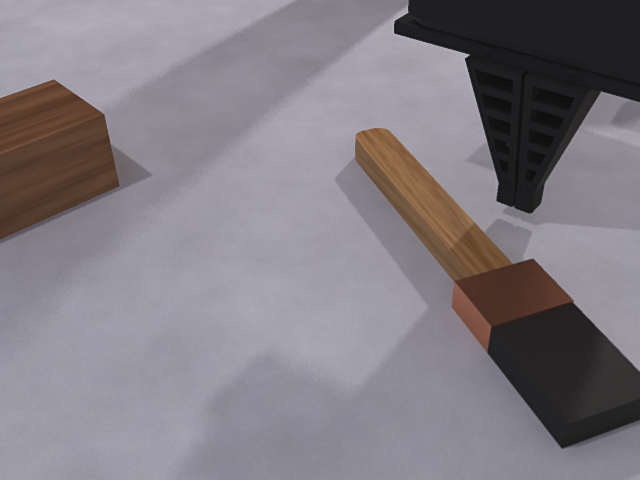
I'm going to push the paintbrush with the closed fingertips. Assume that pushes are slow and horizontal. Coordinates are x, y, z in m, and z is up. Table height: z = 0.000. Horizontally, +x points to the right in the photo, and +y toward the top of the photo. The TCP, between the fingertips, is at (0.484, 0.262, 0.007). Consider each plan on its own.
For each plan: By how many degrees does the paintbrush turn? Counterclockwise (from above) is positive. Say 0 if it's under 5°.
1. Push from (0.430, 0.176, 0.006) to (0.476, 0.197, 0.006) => 17
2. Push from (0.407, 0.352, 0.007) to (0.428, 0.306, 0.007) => 0
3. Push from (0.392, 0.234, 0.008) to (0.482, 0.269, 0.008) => -33
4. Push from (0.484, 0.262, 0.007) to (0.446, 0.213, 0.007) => 22
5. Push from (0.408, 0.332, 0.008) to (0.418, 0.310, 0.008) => 0
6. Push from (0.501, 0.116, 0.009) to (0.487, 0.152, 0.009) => 0
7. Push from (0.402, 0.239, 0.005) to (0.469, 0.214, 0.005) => 0
